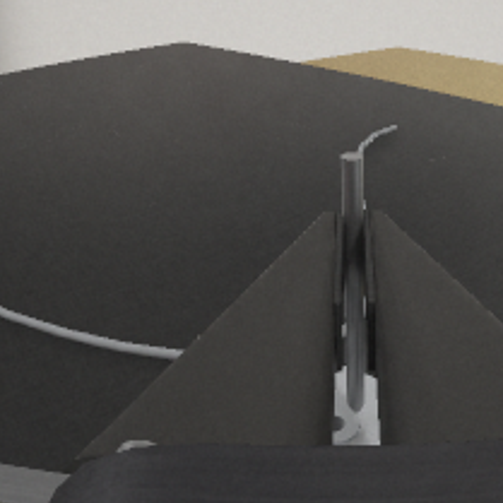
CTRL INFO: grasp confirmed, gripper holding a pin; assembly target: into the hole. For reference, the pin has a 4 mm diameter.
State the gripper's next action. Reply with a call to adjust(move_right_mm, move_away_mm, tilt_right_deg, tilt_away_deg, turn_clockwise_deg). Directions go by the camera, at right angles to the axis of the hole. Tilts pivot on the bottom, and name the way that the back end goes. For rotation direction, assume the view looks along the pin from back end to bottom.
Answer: adjust(-5.2, -3.3, 0, 0, 0)
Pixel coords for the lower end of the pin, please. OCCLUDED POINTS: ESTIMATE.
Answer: (356, 409)
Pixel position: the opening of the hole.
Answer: (333, 423)
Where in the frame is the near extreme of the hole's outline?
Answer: (333, 431)
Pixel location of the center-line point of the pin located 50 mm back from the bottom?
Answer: (352, 205)
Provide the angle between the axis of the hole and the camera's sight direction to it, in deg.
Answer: 46.7 degrees
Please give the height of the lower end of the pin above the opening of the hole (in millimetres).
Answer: 1.1 mm
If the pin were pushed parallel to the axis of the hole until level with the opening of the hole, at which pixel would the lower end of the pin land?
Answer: (356, 413)
